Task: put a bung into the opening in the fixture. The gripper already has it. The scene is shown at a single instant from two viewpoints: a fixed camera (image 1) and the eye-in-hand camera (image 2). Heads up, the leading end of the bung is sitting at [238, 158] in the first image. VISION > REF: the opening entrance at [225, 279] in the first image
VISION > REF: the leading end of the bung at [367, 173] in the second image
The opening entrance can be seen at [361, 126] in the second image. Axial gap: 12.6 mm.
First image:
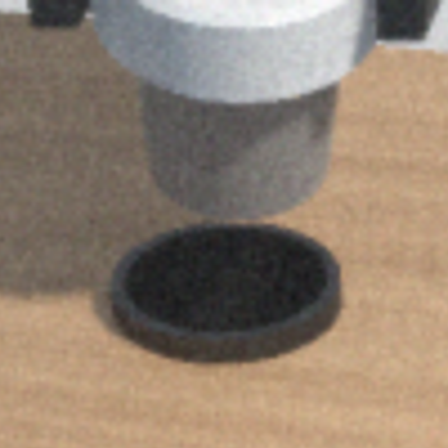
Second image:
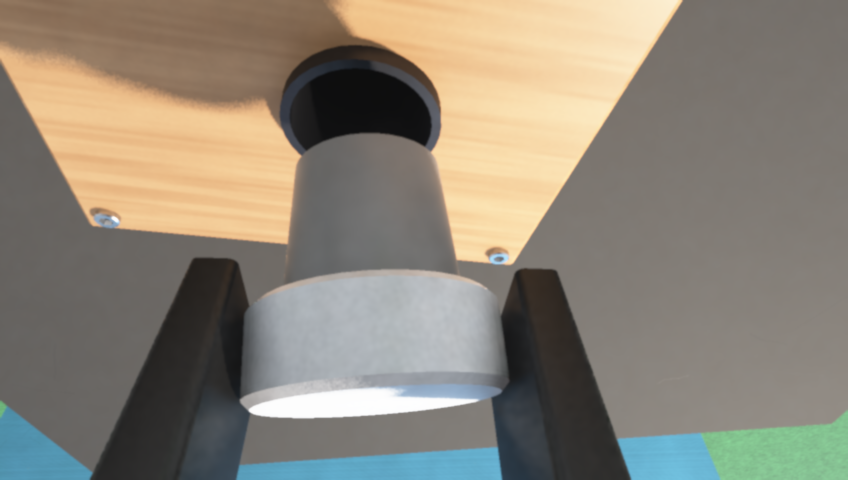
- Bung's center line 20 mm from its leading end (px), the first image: [238, 5]
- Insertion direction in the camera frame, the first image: [0.02, 0.75, 0.67]
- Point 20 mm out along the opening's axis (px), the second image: [353, 232]
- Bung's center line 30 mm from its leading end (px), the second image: [378, 400]
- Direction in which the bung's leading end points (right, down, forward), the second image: [-0.08, -0.92, 0.38]
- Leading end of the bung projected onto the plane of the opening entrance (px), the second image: [371, 110]
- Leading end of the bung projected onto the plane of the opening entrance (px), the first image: [244, 263]

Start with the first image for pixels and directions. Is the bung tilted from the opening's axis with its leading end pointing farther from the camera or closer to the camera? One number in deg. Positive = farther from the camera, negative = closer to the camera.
12

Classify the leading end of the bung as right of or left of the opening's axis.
Right

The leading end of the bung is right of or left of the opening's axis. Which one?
Right

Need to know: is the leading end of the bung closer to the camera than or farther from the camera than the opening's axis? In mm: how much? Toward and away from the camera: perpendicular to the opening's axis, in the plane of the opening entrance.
Farther, 3.0 mm

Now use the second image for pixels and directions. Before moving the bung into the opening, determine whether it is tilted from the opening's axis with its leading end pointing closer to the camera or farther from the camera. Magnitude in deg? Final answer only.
Closer, 11 degrees
